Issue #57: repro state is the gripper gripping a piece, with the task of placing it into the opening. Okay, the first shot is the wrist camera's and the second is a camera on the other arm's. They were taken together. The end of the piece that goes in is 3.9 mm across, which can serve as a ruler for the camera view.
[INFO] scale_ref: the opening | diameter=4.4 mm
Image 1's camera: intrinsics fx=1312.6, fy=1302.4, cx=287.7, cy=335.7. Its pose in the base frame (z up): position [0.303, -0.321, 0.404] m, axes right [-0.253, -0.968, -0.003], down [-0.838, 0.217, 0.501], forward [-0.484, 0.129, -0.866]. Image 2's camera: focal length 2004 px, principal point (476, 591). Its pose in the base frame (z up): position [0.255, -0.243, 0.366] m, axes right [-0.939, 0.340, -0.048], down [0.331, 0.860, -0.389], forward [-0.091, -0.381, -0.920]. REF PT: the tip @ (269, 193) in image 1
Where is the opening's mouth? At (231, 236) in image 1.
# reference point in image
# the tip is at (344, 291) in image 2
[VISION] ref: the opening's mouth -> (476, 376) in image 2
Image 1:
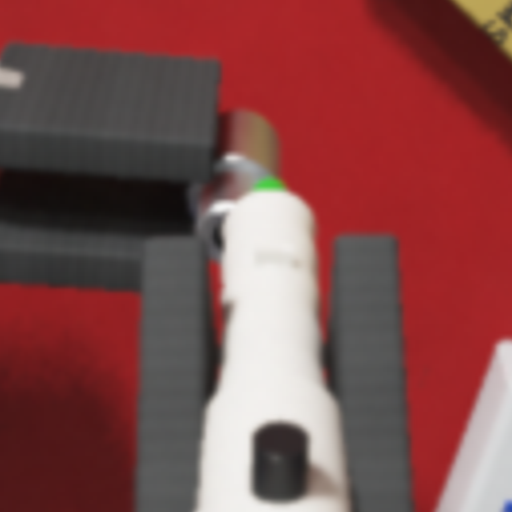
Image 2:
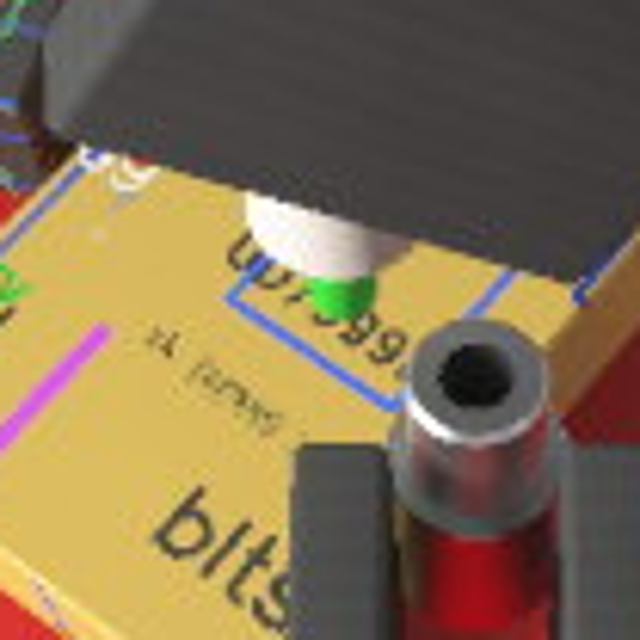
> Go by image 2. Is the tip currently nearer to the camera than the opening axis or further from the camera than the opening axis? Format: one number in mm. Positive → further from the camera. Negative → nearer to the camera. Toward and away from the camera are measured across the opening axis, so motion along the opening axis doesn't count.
+4.4
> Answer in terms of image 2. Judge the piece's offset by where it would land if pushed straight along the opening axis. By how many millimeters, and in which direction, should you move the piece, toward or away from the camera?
4.4 mm toward the camera
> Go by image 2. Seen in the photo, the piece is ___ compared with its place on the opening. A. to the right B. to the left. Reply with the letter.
B
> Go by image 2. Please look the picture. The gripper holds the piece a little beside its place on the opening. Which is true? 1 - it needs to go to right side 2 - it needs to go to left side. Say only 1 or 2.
1
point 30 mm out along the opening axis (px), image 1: (220, 382)
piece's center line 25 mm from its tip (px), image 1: (271, 315)
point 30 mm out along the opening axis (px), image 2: (476, 34)
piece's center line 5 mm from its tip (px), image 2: (341, 240)
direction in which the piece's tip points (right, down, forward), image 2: [-0.03, 0.42, 0.91]
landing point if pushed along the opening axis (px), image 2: (347, 317)
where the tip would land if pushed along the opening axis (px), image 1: (269, 182)
